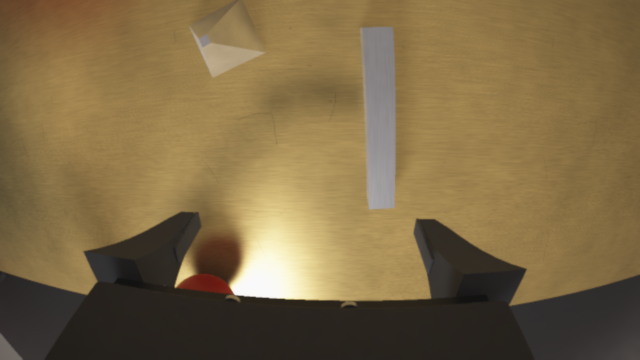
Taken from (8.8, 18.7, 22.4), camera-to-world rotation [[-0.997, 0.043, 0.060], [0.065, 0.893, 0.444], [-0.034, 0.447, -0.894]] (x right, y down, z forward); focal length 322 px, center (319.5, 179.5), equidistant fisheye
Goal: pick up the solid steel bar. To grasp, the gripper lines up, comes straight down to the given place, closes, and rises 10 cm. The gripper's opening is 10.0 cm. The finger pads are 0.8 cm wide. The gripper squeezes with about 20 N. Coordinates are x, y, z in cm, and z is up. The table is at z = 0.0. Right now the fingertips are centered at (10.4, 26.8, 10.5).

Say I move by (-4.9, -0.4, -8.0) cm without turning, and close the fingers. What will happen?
The fingers miss it, and close on air.
